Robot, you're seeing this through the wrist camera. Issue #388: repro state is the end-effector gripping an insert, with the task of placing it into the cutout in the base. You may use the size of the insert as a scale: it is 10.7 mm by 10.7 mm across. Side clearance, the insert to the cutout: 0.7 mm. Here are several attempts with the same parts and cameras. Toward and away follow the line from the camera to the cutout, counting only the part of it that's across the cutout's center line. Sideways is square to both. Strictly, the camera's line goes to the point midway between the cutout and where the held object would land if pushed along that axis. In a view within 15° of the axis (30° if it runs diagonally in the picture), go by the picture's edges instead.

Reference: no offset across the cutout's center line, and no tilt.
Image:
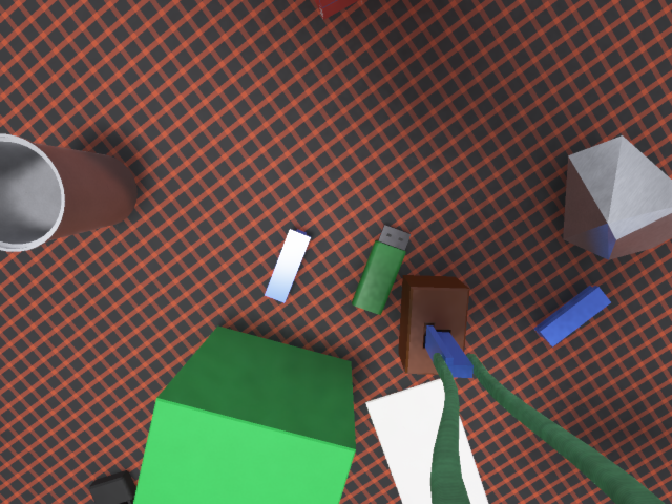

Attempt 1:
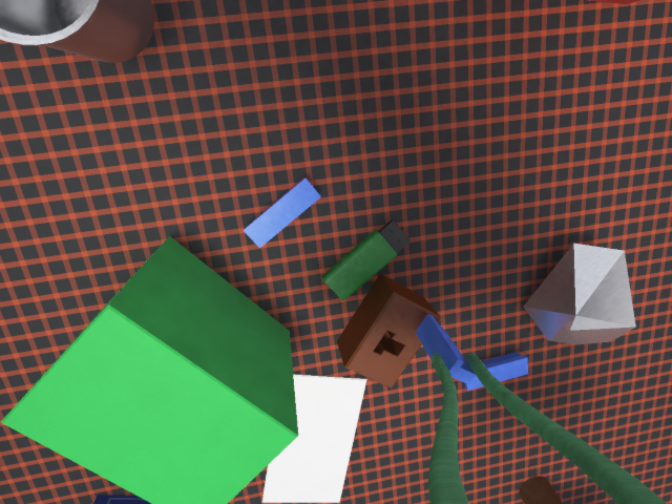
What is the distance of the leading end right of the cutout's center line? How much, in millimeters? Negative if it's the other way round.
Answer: 20.3

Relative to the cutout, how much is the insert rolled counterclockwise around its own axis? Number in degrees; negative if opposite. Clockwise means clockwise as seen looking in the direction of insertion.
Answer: 1.6

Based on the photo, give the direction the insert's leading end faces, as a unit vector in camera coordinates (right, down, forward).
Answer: [-0.12, -0.34, 0.93]

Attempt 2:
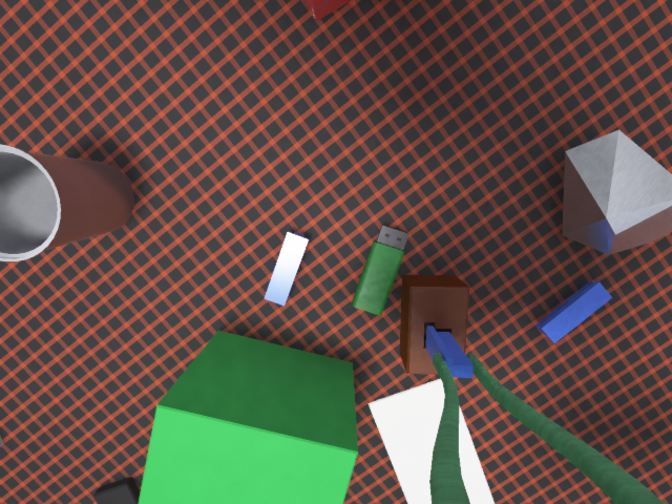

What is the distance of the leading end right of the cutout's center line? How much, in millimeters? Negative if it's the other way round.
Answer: 0.0

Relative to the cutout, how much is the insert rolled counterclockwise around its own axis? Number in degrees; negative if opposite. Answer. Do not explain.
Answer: 0.0

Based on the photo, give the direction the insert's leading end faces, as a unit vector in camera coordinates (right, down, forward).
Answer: [0.01, -0.17, 0.99]

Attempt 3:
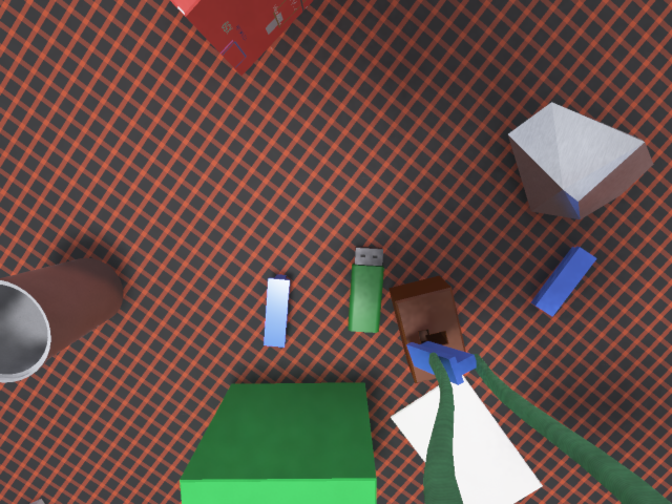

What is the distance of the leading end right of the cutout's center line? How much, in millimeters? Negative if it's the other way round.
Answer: -8.0

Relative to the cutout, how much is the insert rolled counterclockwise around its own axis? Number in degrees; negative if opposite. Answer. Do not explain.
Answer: 4.3

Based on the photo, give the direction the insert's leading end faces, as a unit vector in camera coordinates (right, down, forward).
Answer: [-0.29, 0.06, 0.96]

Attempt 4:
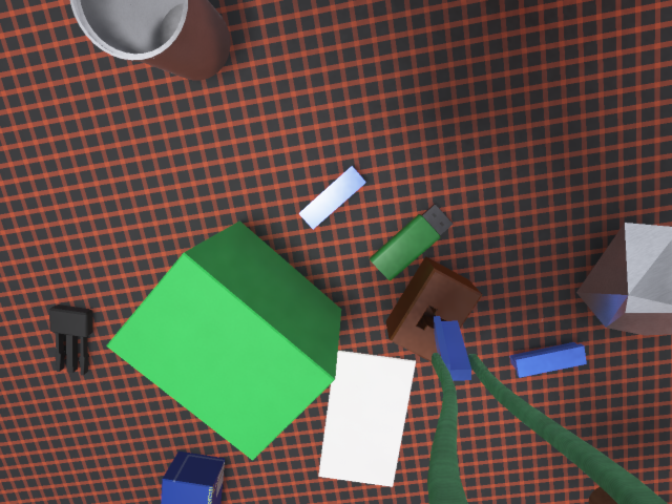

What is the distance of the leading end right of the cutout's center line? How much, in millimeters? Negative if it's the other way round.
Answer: 4.3

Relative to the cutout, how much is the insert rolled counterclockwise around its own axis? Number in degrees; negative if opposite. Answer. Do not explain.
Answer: 34.5

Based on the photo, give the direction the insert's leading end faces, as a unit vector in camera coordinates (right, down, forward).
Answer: [0.12, -0.37, 0.92]

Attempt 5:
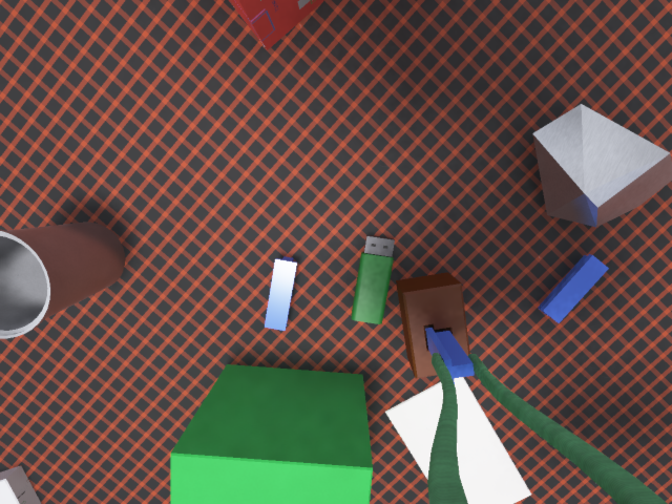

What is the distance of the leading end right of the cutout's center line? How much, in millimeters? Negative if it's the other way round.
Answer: -0.2

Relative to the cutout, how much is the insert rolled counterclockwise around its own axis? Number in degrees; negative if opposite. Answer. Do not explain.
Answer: 0.0

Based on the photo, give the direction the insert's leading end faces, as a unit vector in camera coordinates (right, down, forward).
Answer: [0.02, -0.16, 0.99]

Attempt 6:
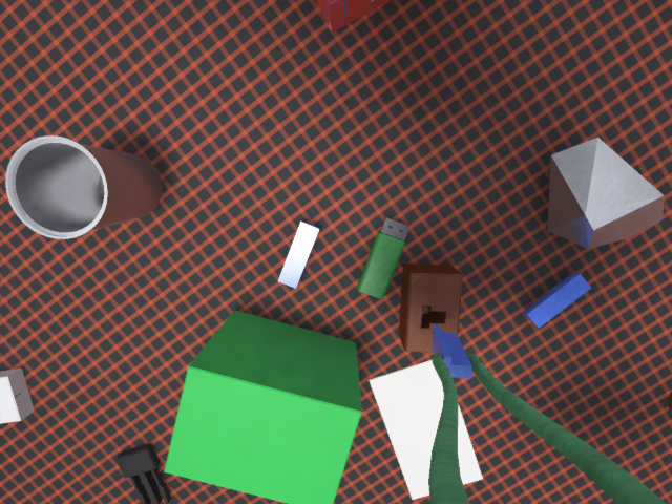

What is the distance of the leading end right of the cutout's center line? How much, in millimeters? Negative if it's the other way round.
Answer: -0.2

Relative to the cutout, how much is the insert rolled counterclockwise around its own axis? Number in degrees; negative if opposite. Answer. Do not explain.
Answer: 0.0

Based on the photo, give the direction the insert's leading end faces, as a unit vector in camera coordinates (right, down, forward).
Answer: [0.11, -0.17, 0.98]
